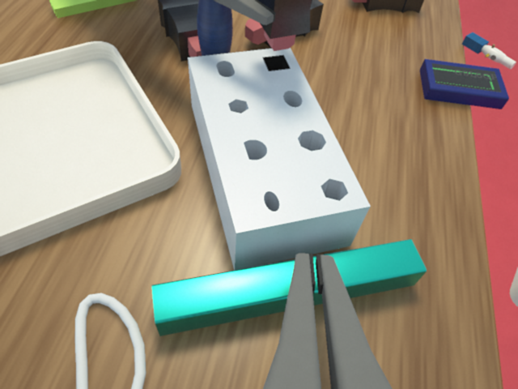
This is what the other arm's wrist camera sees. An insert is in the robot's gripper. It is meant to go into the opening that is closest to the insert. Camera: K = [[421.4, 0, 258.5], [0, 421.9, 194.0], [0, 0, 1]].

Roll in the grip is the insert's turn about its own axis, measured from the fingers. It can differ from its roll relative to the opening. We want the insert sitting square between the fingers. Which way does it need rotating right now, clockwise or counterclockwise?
It needs rotating counterclockwise, by 22°.

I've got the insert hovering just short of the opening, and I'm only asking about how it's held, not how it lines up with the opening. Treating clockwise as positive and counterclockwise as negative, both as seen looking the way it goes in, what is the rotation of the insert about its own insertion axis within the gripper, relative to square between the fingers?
22°
